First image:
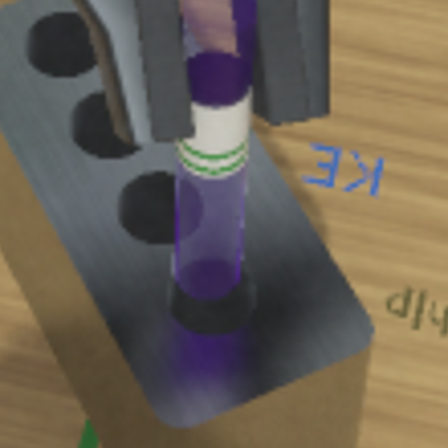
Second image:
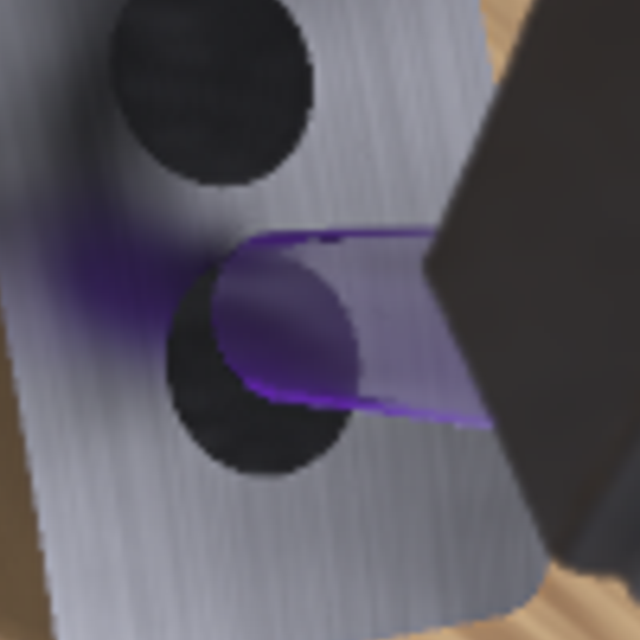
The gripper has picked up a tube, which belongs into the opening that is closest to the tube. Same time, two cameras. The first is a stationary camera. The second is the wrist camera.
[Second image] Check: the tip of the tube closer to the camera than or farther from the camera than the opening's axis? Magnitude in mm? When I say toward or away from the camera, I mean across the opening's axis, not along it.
0.1 mm closer
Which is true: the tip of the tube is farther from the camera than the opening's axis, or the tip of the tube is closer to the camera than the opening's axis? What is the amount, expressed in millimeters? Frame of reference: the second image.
0.1 mm closer
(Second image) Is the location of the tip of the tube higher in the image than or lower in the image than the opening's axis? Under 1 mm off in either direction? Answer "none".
Higher
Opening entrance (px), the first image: (211, 296)
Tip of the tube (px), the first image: (206, 274)
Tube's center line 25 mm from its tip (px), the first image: (211, 179)
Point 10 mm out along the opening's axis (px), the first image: (213, 262)
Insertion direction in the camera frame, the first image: [0.00, 0.67, 0.74]
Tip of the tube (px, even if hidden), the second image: (278, 315)
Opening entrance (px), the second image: (265, 365)
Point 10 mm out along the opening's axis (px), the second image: (343, 379)
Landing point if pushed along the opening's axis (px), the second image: (268, 314)
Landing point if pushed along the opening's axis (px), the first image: (206, 279)
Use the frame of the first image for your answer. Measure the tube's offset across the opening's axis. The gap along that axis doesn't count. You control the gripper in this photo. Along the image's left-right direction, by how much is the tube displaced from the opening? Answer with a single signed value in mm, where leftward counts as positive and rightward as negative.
+0.8 mm
